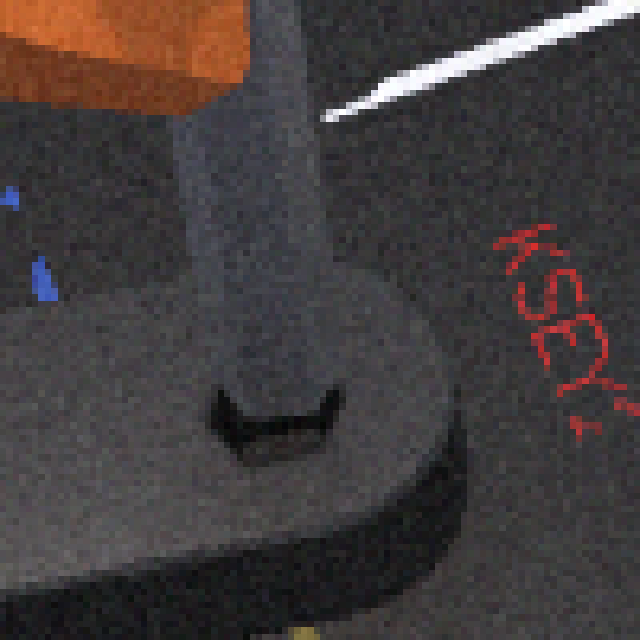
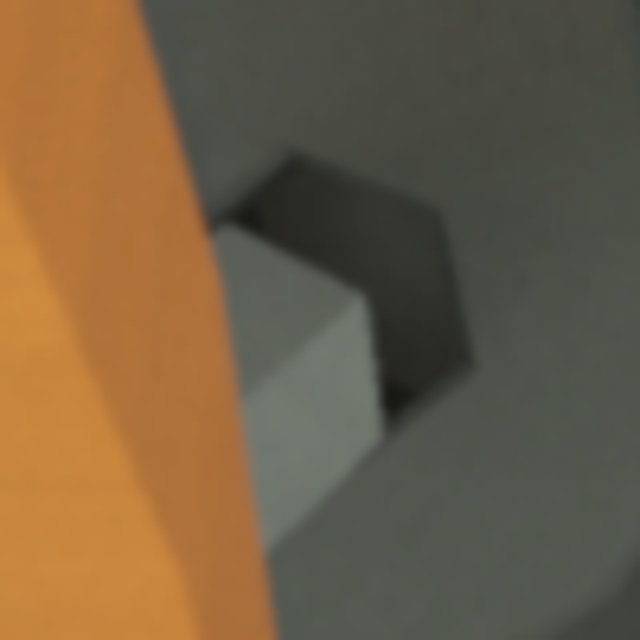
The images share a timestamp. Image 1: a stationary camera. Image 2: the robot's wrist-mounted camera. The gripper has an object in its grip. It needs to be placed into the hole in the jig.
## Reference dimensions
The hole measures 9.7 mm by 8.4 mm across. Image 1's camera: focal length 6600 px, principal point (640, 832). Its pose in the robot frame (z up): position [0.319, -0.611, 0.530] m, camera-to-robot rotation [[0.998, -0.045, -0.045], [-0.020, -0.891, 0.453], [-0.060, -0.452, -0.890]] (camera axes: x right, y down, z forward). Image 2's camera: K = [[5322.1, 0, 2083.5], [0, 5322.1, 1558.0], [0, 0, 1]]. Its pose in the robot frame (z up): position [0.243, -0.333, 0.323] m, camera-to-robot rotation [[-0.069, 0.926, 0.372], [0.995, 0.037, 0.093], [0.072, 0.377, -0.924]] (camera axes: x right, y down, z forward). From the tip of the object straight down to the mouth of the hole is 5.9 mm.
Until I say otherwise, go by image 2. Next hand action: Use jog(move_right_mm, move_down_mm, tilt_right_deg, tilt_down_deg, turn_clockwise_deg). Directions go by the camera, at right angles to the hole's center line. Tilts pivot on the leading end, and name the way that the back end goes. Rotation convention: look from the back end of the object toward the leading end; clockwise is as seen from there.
jog(0.9, -0.9, 0, -2, -6)
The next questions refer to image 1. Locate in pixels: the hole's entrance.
(273, 405)
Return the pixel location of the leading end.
(278, 370)
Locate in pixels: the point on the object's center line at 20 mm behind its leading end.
(255, 213)
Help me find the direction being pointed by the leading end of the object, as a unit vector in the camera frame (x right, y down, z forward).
[0.03, 0.45, 0.89]
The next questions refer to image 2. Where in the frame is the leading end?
(252, 365)
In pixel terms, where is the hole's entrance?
(319, 306)
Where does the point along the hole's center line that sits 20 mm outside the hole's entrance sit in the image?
(163, 412)
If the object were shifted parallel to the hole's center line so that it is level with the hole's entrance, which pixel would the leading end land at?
(295, 335)
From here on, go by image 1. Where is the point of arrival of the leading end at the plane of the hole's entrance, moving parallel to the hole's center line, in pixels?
(288, 414)
